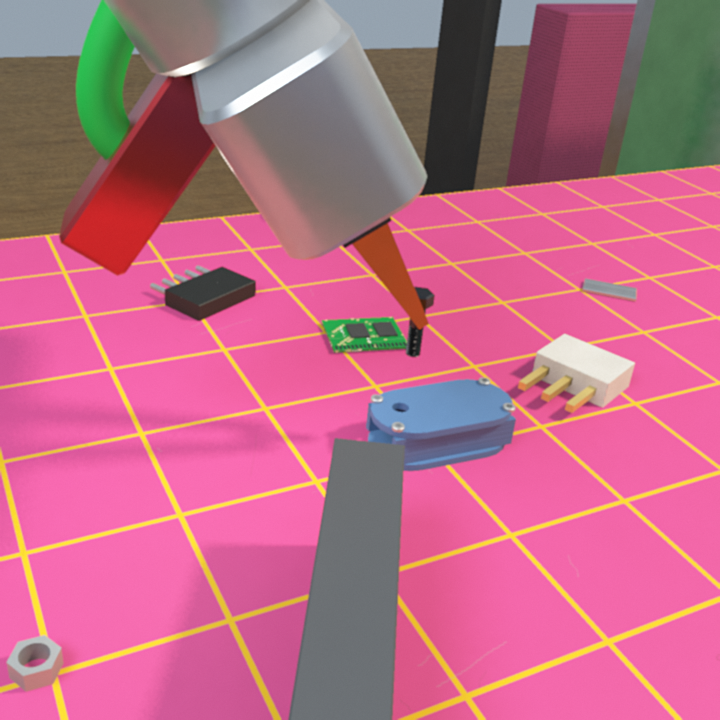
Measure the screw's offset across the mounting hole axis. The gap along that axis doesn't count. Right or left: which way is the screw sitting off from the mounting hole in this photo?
right

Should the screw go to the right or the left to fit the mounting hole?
It should go to the left.
